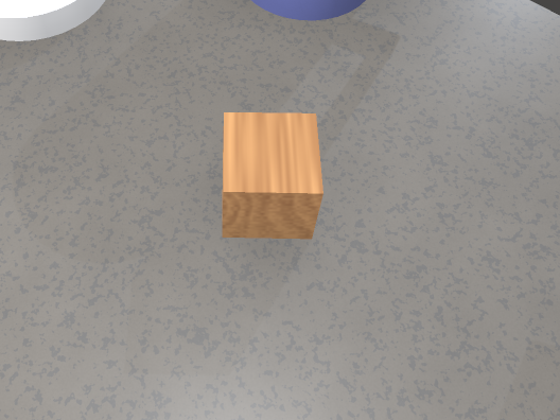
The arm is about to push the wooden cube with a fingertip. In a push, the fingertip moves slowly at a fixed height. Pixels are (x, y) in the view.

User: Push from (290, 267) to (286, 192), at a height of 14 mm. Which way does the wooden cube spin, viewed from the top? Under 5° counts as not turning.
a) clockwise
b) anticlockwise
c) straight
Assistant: b
